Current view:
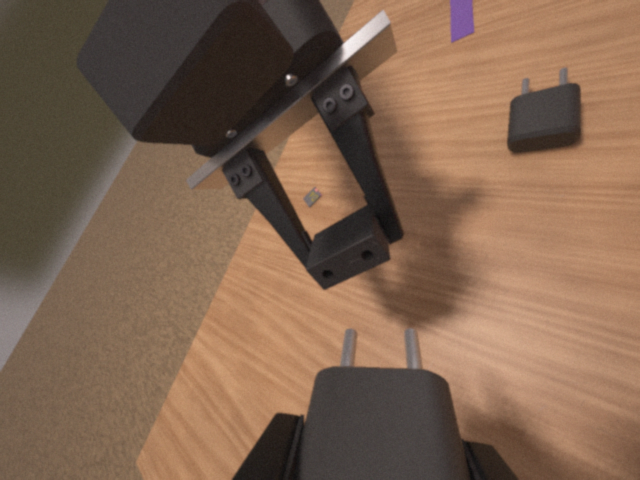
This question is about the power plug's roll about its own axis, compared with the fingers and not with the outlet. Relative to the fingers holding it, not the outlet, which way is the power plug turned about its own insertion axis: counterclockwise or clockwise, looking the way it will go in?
Counterclockwise
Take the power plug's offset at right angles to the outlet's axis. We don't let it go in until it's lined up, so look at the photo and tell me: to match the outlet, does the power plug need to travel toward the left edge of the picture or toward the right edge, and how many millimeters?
Toward the left edge, 11.7 mm
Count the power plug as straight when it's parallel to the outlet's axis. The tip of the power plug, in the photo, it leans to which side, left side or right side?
right
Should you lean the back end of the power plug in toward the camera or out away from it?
away
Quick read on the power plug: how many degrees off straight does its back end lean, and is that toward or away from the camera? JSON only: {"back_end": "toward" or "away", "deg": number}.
{"back_end": "toward", "deg": 5}
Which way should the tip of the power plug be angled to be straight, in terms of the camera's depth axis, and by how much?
Toward the camera, 5°
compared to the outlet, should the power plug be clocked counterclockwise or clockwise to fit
counterclockwise
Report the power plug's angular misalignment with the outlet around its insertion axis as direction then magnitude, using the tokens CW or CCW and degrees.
CW 24
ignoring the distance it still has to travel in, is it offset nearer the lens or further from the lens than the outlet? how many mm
further from the lens, 5.1 mm
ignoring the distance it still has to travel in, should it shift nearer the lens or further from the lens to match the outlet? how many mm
nearer the lens, 5.1 mm
